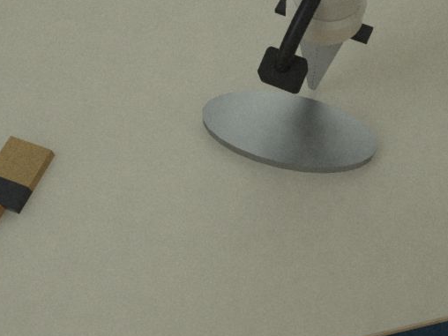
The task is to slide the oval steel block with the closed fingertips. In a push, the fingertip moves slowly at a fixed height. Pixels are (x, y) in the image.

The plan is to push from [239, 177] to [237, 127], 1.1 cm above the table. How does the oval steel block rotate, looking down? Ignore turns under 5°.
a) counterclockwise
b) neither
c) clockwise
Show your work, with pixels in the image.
In the image, it goes mostly up.
The center of mass is at [287, 130].
The push's line passes left of the center of mass.
Pushing up, left of the center of mass, turns it clockwise.
Answer: c
